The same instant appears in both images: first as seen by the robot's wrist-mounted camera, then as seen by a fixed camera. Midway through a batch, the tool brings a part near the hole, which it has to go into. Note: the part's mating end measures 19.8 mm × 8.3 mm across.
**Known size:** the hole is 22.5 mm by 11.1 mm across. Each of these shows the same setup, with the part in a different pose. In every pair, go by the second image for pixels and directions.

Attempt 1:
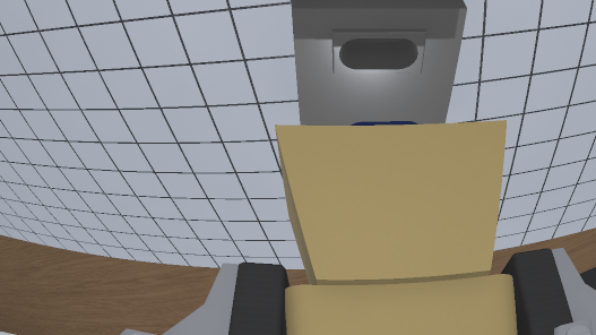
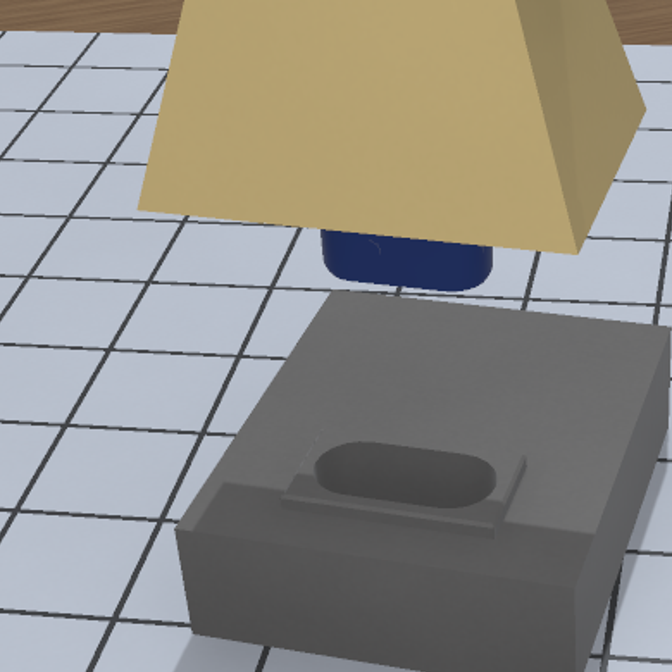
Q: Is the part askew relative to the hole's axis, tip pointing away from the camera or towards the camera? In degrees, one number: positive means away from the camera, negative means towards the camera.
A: 0
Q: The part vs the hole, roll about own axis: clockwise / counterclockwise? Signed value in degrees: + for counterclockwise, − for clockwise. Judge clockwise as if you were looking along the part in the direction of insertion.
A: 0
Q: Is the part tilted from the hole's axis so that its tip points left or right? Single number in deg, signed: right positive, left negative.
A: 0
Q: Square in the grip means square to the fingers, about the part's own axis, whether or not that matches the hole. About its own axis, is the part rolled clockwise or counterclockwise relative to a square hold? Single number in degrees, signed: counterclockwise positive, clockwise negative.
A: 0

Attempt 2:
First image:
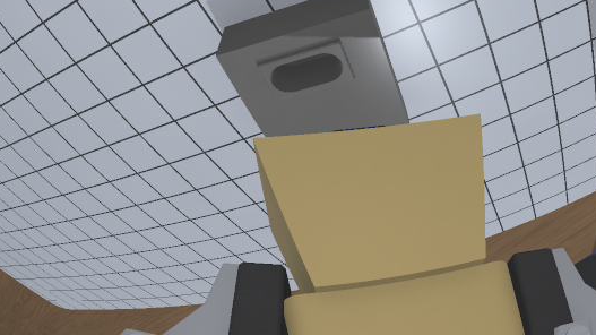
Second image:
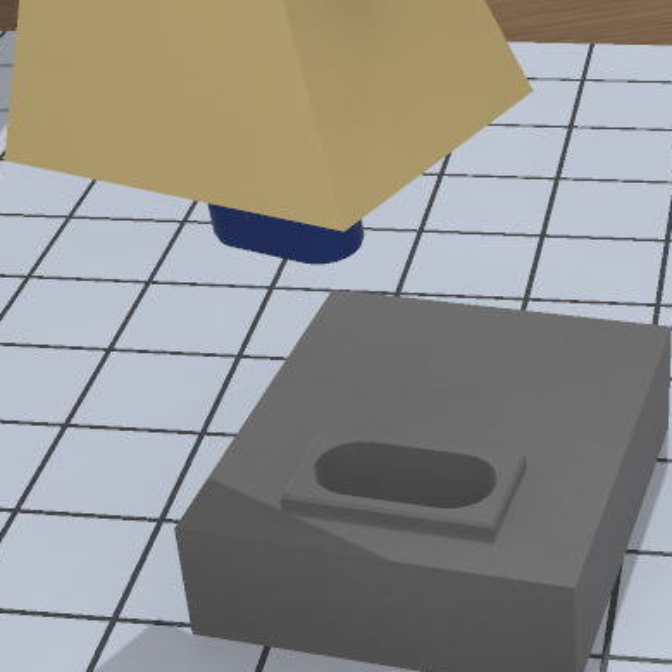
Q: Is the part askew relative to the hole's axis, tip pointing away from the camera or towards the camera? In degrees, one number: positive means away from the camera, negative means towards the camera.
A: -2
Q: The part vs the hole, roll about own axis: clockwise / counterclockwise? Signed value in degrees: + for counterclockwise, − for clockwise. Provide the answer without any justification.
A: -18
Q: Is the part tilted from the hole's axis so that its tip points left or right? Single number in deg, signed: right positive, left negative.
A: 5
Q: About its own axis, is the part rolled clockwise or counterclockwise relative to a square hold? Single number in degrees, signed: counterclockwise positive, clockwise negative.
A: 0
